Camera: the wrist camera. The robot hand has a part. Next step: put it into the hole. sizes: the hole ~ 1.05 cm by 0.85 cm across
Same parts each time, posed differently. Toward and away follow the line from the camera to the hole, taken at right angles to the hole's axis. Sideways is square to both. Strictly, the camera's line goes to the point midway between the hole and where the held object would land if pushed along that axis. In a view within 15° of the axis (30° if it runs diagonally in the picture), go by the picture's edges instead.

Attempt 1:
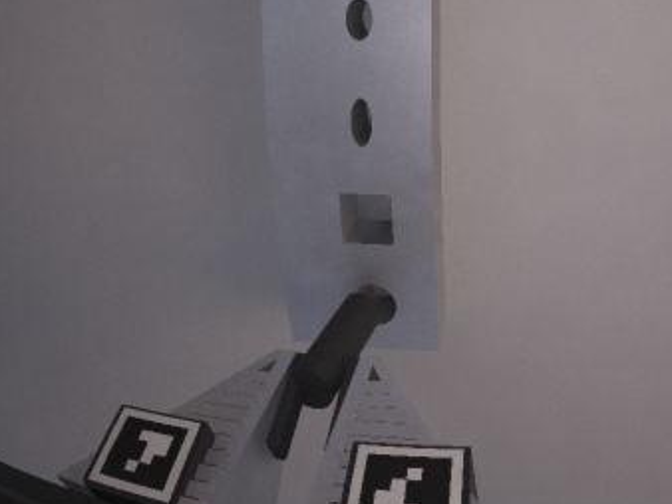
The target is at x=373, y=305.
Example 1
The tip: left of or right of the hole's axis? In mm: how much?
1.9 mm left
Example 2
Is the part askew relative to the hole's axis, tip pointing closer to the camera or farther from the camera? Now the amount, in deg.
4° closer
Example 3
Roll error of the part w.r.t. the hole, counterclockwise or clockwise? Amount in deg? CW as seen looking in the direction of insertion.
1° counterclockwise
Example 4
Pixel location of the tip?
x=361, y=310

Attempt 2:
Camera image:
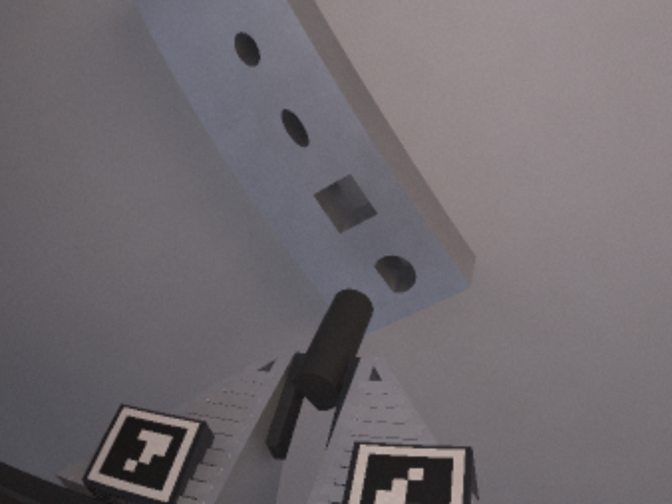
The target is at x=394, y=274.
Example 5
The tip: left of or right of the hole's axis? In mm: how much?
5.9 mm left
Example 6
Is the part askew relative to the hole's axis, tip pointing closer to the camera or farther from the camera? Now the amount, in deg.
0°
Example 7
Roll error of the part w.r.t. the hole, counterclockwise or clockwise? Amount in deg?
2° counterclockwise
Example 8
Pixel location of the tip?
x=353, y=306

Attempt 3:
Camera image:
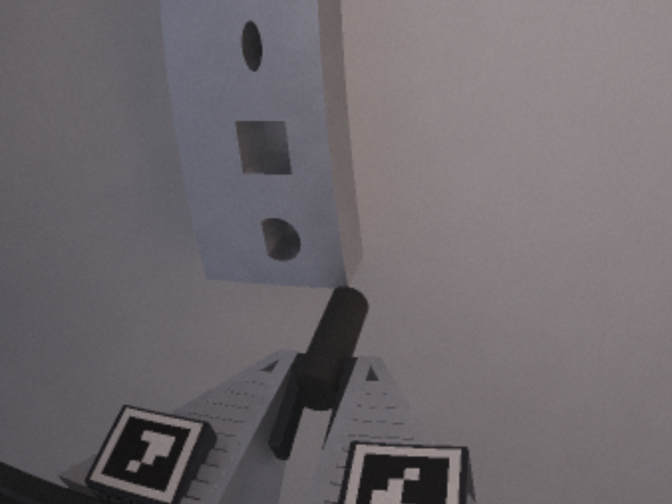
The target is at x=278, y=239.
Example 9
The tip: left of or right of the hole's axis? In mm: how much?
20.0 mm right
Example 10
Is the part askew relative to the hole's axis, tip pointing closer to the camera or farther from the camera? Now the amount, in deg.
1° closer
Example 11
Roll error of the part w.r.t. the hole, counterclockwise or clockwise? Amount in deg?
0°
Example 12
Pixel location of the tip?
x=348, y=303

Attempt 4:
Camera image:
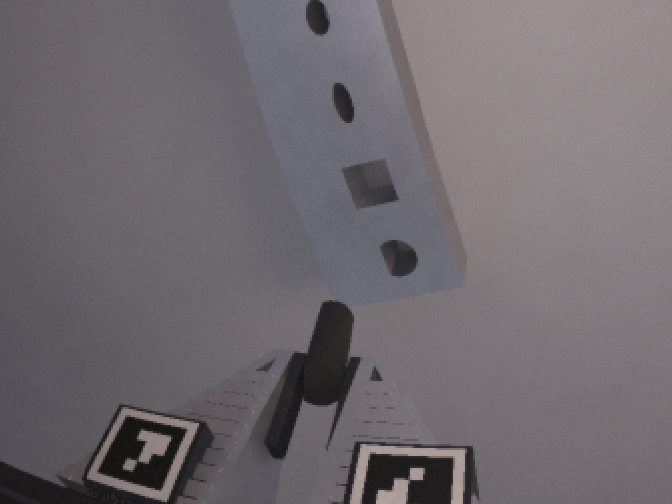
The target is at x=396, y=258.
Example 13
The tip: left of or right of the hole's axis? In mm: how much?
8.4 mm left
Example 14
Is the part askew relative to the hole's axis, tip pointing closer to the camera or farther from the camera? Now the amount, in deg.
13° farther
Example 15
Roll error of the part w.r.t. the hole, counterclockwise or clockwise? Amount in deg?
22° clockwise
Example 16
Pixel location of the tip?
x=333, y=318

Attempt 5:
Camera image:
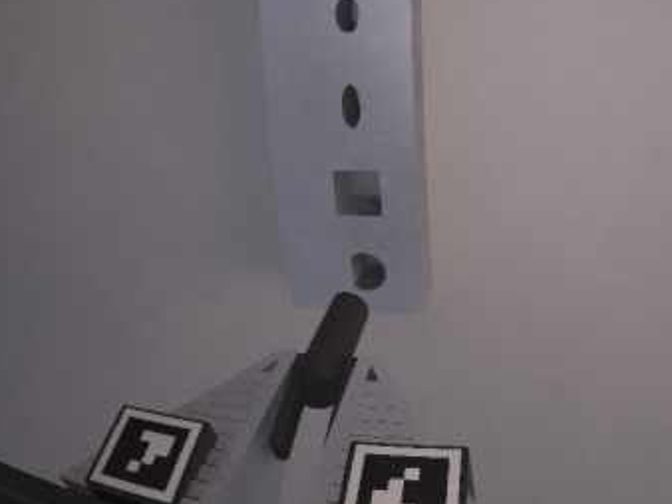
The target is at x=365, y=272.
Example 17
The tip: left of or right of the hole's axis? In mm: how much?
0.2 mm right
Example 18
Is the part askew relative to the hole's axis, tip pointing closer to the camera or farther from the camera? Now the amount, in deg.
0°
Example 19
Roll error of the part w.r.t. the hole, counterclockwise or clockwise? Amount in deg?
0°
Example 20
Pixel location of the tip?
x=348, y=309

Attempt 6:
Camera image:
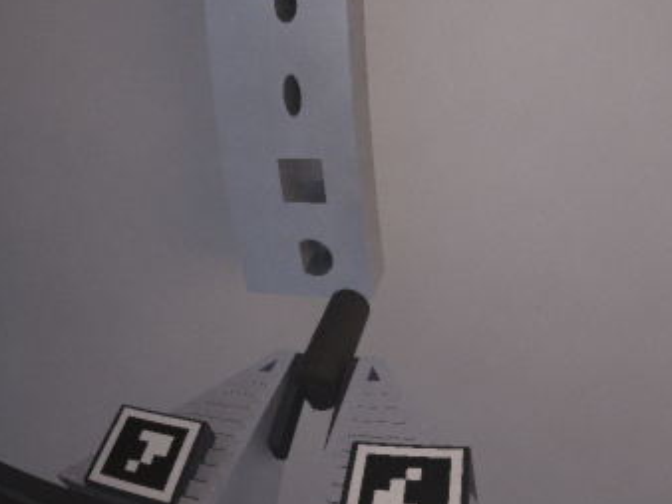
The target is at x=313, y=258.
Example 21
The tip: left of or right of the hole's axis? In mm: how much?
12.8 mm right
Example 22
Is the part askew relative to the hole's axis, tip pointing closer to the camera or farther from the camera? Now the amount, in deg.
0°
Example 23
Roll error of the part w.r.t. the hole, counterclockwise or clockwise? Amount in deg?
21° counterclockwise
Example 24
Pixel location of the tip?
x=349, y=306

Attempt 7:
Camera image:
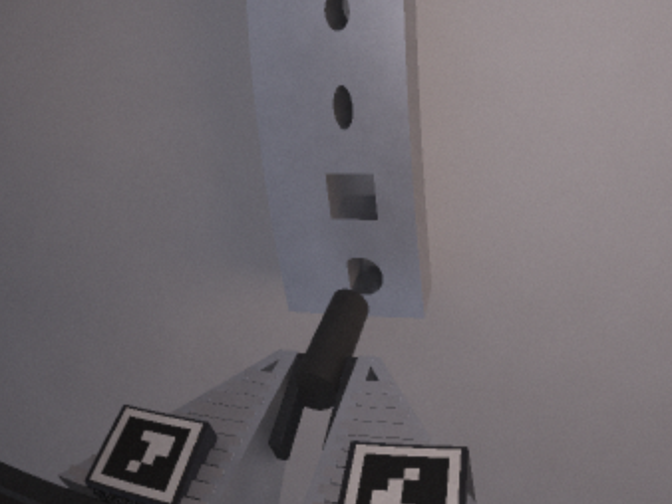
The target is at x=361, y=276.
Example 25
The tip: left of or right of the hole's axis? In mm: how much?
0.0 mm
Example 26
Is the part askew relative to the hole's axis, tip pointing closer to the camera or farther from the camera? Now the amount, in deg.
0°
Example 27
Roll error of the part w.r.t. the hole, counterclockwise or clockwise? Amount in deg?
0°
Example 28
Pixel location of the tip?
x=348, y=306
